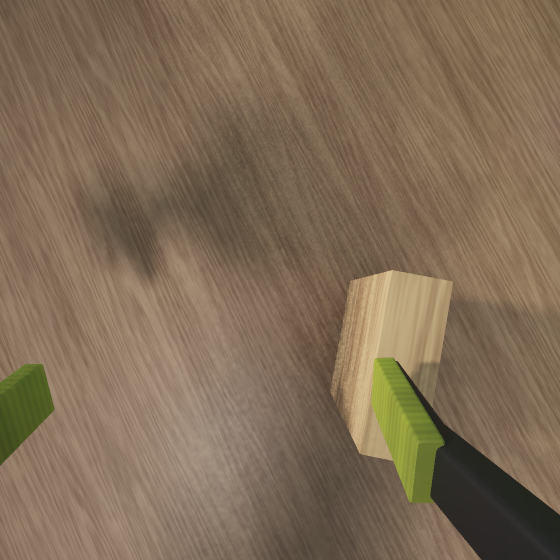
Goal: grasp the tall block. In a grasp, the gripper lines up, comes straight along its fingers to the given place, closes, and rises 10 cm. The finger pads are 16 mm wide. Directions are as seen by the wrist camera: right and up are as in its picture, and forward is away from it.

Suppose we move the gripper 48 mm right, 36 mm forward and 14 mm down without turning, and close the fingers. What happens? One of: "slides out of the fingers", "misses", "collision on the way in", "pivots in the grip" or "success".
success

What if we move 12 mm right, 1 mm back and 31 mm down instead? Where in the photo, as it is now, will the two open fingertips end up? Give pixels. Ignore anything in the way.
[81, 482] and [408, 478]

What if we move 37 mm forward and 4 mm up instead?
[105, 353] and [349, 349]

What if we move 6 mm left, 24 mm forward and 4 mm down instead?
[76, 377] and [341, 372]

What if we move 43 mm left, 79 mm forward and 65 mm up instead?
[68, 230] and [259, 225]

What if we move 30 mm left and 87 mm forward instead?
[97, 341] and [280, 337]

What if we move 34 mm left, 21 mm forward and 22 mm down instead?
[0, 426] and [271, 422]
